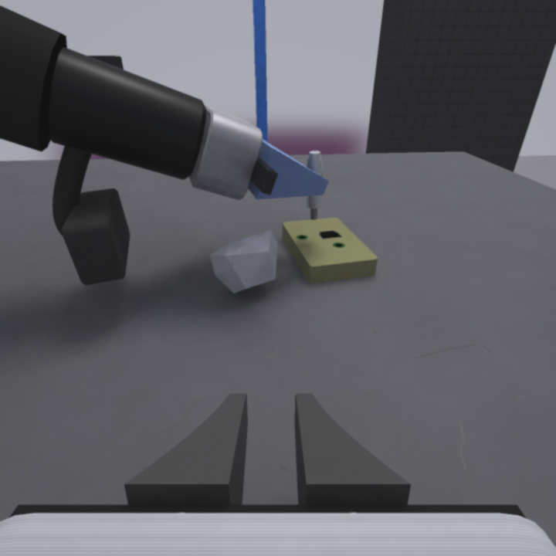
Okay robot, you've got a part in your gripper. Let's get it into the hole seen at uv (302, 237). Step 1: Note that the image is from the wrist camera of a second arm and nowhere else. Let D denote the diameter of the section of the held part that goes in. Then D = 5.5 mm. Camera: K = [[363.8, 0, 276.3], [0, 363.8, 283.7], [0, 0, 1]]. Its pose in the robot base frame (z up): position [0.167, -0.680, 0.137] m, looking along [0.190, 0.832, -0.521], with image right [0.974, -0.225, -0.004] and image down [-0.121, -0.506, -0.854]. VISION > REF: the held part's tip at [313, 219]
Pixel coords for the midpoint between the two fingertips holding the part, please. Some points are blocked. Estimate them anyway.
[320, 183]
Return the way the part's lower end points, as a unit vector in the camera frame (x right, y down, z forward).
[0.04, 0.83, 0.55]
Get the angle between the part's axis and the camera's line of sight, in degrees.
66
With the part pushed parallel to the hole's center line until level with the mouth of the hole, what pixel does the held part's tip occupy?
[312, 239]
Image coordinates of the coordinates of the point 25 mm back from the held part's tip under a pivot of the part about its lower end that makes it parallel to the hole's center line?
[315, 187]
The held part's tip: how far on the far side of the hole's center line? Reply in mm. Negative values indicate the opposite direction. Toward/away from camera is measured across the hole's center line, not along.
-4.5
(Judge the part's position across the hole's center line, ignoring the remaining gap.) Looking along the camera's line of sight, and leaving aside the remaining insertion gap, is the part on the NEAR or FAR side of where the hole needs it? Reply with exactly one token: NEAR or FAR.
NEAR
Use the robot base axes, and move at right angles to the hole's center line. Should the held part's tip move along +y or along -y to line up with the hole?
+y
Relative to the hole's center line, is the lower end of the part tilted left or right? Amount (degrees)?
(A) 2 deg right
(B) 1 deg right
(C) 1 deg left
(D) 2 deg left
A
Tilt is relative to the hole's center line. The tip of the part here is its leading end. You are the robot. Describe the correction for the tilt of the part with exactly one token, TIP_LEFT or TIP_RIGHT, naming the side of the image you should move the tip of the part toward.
TIP_LEFT
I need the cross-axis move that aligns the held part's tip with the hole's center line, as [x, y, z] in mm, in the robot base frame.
[-6.8, 6.9, 0.0]
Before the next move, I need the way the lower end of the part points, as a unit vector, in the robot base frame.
[0.04, 0.03, -1.00]
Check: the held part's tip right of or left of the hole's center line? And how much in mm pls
8.6 mm right
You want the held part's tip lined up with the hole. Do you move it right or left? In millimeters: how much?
8.6 mm left
